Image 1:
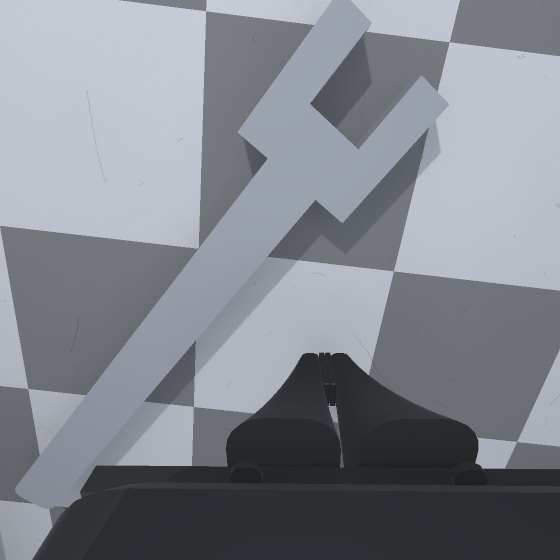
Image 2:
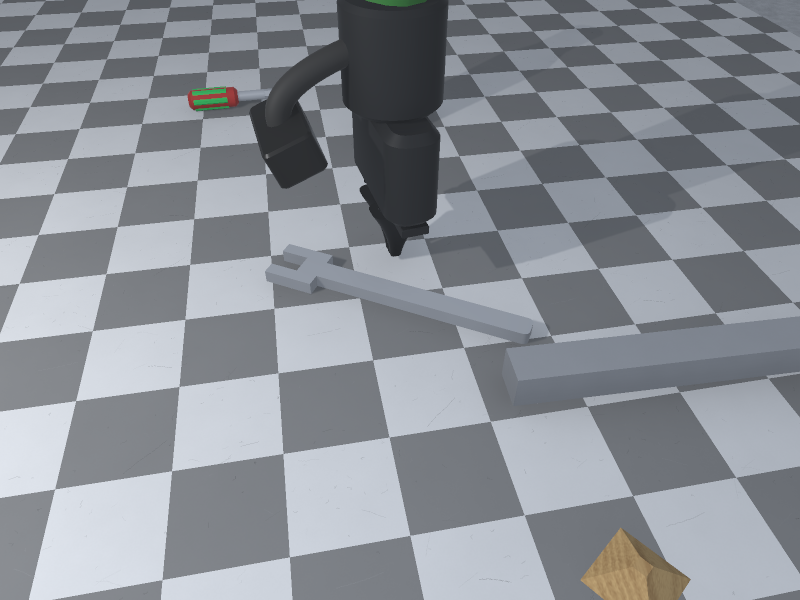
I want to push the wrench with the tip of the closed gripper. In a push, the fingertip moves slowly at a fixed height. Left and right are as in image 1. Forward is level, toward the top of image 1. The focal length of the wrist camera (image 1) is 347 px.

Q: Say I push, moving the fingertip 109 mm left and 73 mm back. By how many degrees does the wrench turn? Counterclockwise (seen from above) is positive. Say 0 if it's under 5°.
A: 0
